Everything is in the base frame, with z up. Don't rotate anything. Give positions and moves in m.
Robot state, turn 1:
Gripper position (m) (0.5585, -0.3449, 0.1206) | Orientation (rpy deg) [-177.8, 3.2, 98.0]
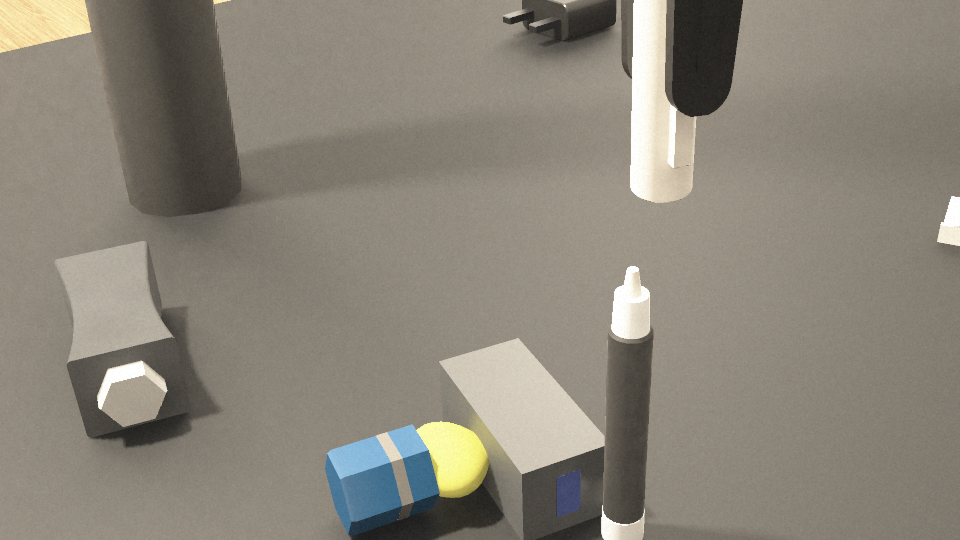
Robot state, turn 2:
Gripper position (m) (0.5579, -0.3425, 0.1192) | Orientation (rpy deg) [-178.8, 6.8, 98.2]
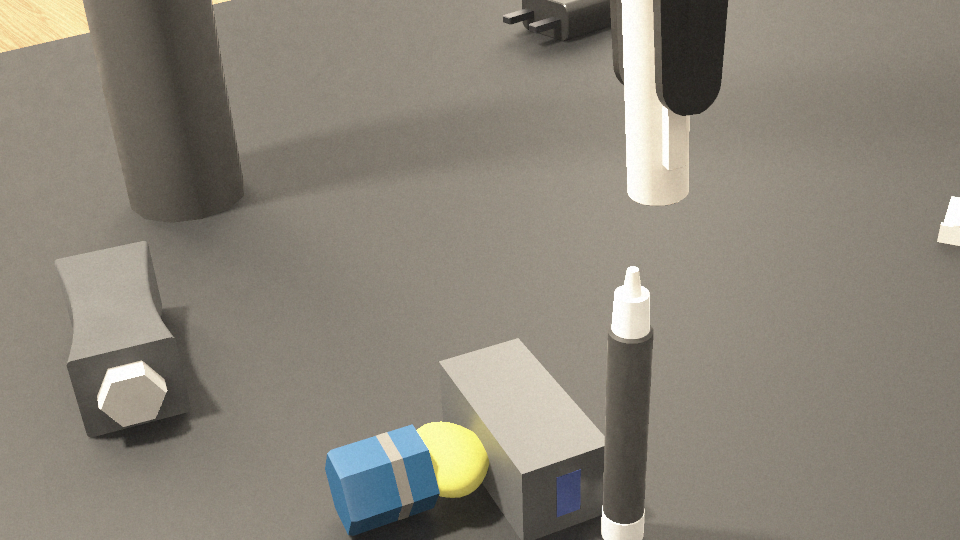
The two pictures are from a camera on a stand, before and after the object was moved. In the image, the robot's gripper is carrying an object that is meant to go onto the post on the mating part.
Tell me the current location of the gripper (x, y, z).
(0.5579, -0.3425, 0.1192)
